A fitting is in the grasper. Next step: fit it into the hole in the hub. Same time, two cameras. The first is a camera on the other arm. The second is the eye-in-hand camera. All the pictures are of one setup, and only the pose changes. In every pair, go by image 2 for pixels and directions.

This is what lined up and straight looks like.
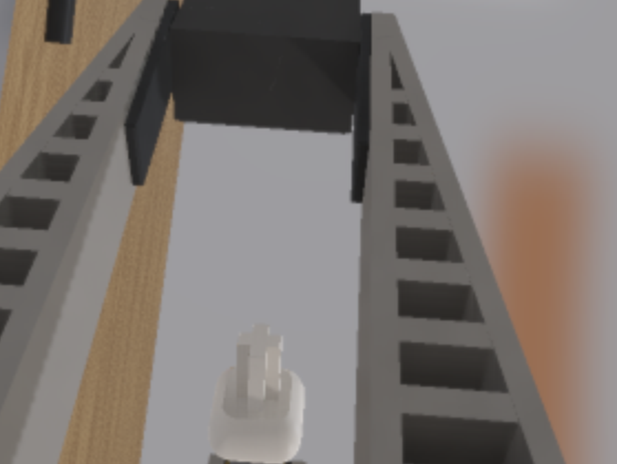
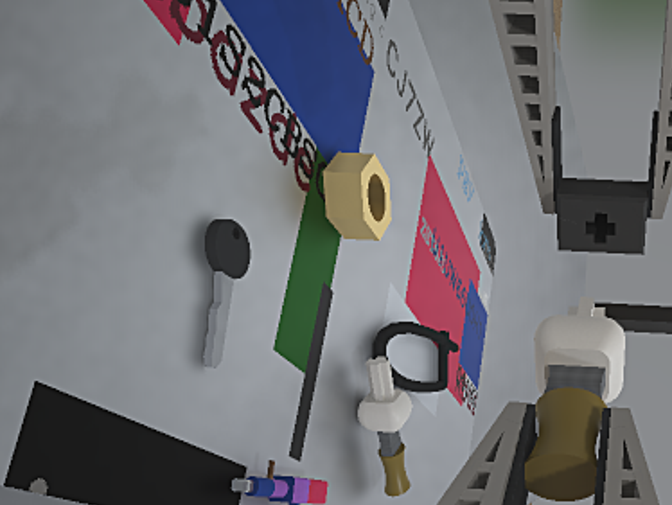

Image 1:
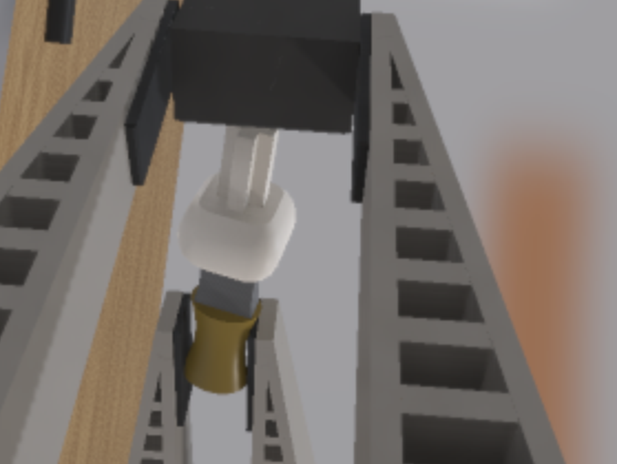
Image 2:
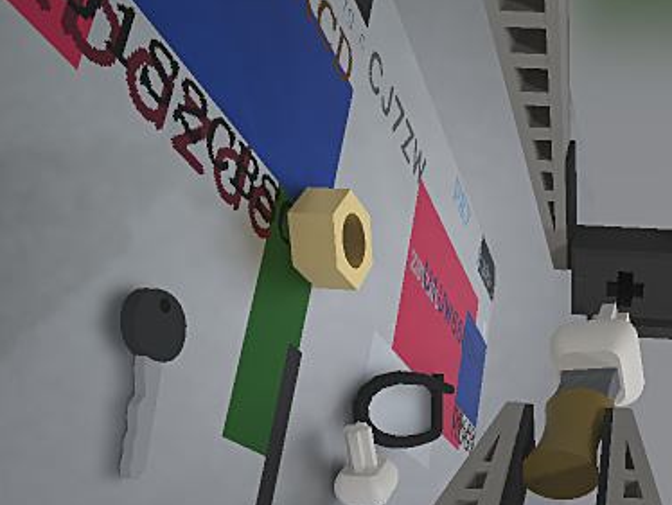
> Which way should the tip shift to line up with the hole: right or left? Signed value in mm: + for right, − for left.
3.1
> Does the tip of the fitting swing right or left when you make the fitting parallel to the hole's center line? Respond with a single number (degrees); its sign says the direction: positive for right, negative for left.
-6
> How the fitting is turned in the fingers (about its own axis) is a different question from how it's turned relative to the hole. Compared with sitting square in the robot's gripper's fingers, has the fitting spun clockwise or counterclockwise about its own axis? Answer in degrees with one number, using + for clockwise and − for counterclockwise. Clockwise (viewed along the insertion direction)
-11
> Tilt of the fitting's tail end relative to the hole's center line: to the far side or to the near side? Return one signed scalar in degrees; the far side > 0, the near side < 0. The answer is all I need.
-1
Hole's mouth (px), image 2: (624, 289)
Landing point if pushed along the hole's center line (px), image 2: (613, 304)

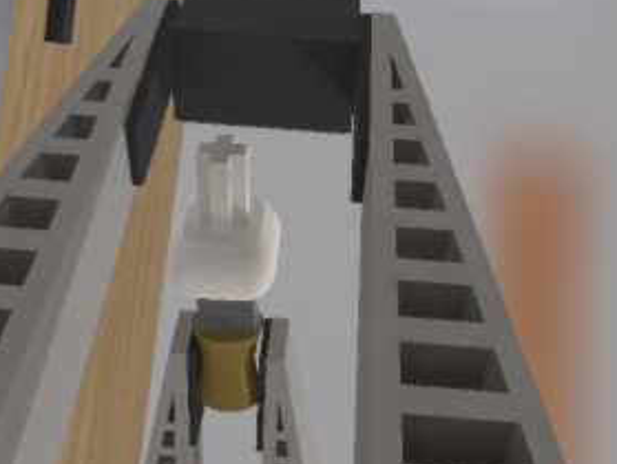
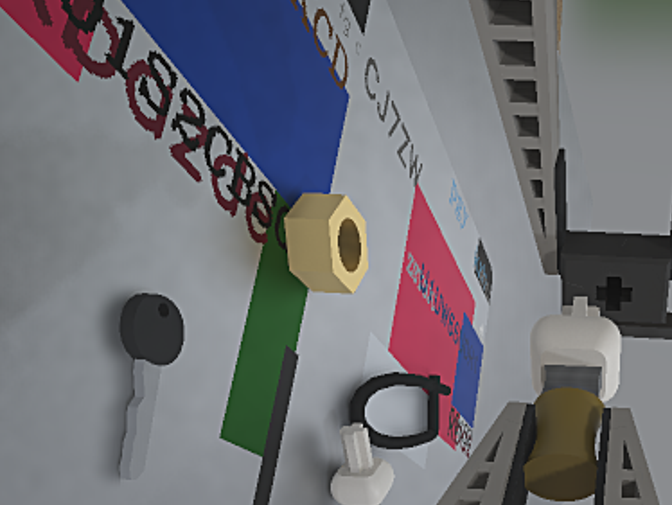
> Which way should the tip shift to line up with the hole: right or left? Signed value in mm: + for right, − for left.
9.1
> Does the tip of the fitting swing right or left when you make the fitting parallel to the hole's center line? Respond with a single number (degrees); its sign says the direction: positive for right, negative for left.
1
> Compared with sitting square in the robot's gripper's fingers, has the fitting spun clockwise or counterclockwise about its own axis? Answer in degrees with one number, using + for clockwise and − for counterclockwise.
0
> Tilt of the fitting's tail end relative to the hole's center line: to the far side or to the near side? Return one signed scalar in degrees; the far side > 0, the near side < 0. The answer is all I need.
0
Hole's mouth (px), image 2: (613, 294)
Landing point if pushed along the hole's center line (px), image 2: (584, 293)

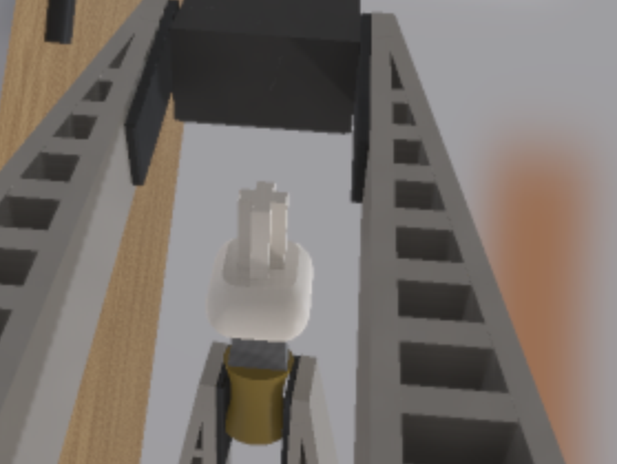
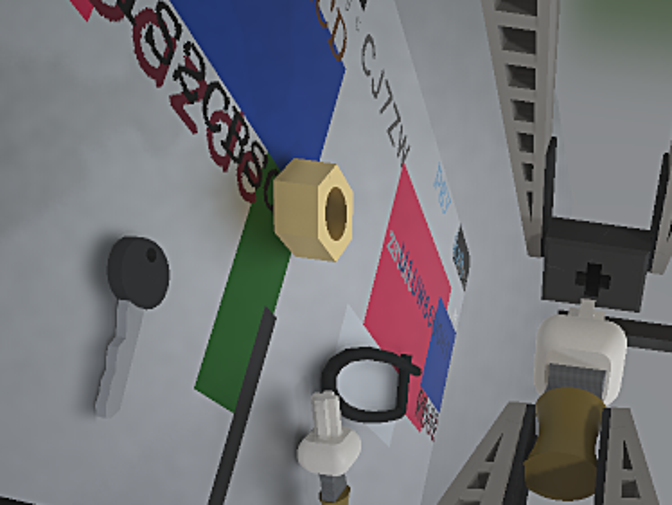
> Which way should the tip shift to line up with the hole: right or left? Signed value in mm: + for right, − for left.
0.1
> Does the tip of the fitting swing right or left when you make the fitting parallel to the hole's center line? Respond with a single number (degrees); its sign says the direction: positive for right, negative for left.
0
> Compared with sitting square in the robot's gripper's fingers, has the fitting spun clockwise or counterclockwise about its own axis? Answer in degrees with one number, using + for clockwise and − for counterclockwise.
5
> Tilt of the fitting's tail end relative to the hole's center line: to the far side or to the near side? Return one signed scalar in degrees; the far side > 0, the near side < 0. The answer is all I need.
0
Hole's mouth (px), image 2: (592, 280)
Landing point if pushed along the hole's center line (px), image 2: (592, 280)
